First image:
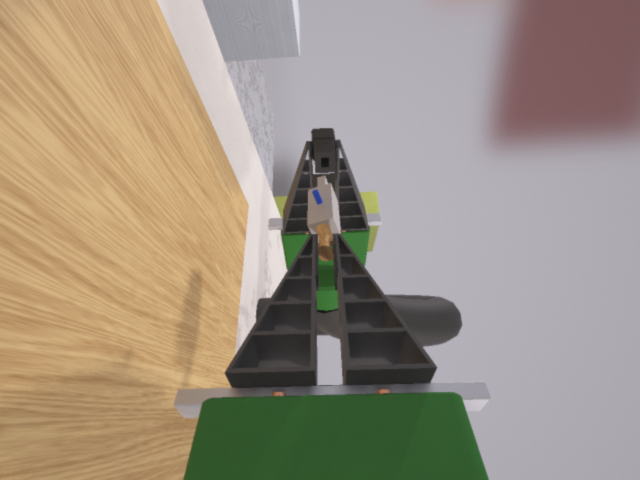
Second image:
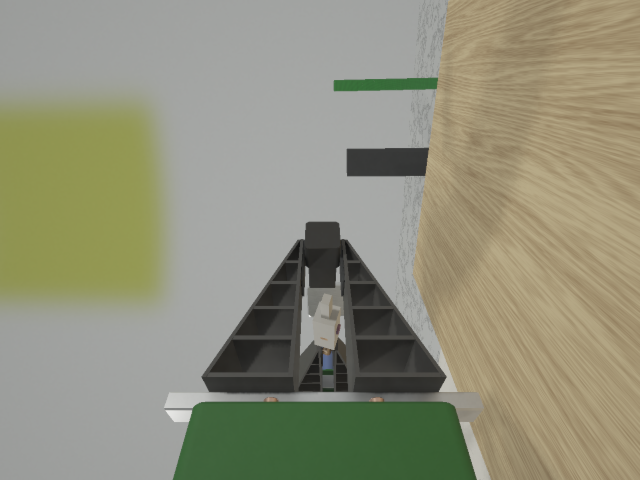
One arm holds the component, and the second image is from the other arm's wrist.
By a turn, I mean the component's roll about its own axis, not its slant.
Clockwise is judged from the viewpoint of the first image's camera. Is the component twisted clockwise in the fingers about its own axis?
no

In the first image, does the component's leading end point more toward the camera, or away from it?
away
